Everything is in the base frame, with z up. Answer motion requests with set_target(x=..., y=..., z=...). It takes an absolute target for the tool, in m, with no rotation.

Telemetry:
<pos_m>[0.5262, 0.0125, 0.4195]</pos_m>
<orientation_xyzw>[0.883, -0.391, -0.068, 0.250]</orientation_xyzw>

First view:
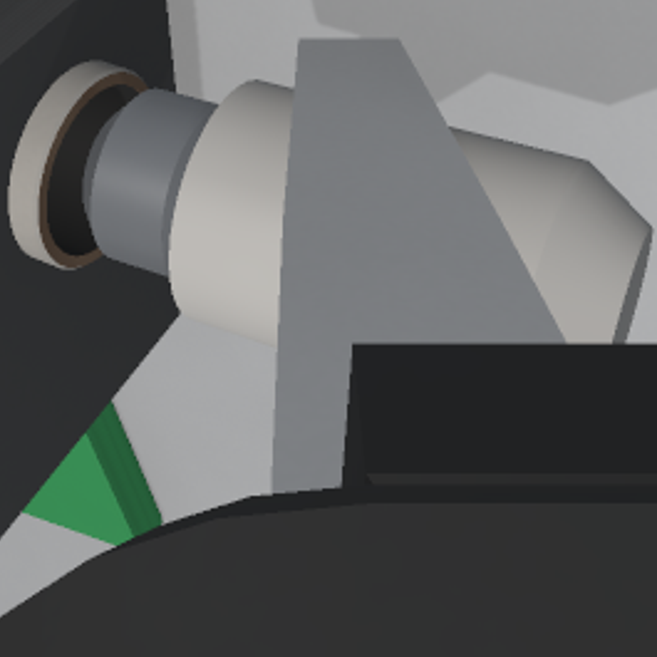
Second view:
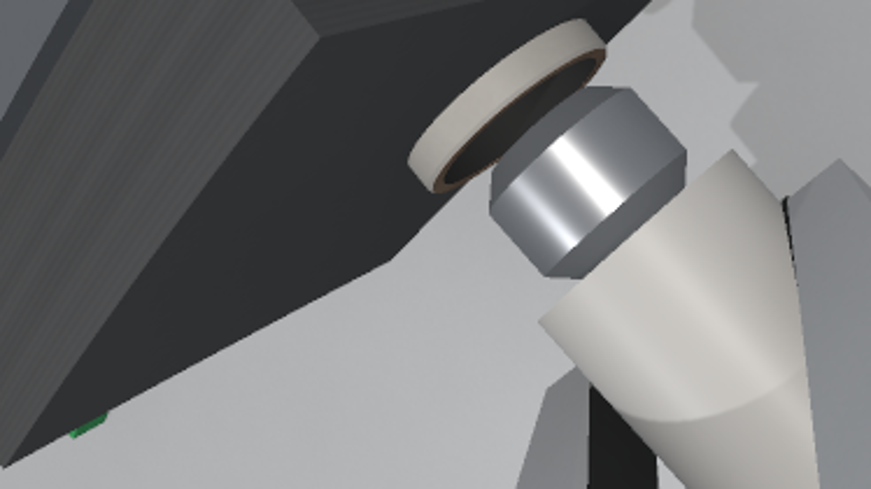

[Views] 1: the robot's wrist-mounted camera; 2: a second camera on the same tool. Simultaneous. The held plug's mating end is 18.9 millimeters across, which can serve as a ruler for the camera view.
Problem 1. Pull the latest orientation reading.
[0.883, -0.391, -0.068, 0.250]
